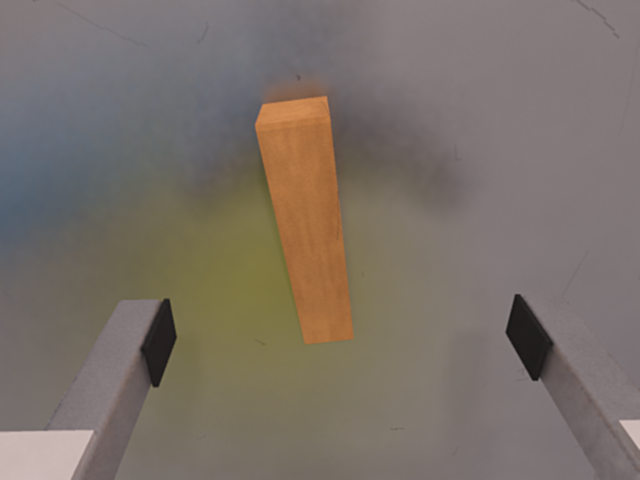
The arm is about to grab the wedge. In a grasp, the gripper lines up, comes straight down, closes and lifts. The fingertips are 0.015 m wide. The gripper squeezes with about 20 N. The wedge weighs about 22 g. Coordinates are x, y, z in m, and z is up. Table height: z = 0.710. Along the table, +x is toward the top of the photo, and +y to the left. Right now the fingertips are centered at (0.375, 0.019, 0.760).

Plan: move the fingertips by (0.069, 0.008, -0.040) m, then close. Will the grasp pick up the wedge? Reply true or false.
false

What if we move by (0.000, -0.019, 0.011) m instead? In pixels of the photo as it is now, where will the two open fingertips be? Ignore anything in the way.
(230, 341) and (588, 336)

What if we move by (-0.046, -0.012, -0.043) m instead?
(241, 338) and (477, 334)
